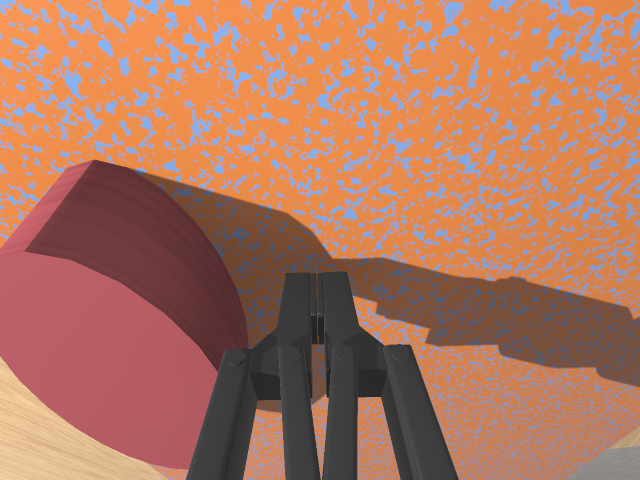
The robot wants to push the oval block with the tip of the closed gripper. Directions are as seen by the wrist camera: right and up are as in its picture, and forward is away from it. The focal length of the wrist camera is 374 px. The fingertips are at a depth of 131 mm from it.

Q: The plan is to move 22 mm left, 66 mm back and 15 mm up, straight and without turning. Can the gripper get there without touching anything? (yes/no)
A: yes
